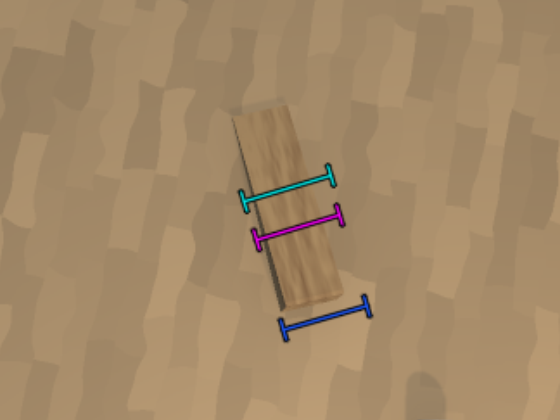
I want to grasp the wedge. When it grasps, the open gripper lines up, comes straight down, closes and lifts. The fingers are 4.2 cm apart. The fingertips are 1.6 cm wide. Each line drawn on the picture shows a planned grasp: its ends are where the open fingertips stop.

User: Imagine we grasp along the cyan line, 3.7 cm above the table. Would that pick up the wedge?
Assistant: No
